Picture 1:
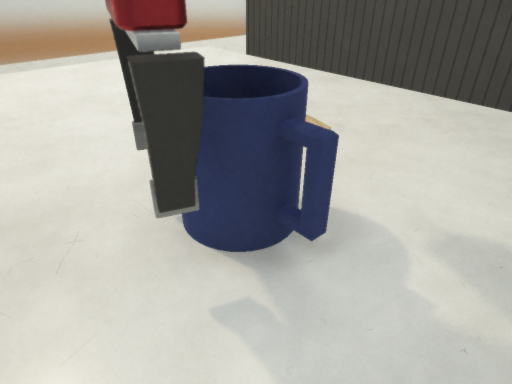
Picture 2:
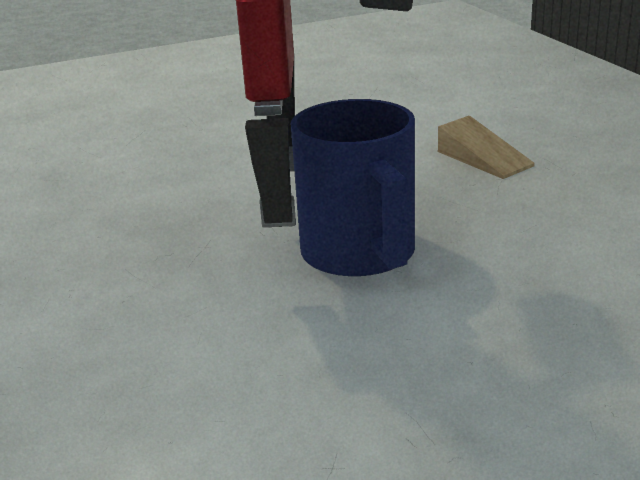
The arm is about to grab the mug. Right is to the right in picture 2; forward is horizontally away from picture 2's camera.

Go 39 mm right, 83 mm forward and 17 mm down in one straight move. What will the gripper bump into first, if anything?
The mug
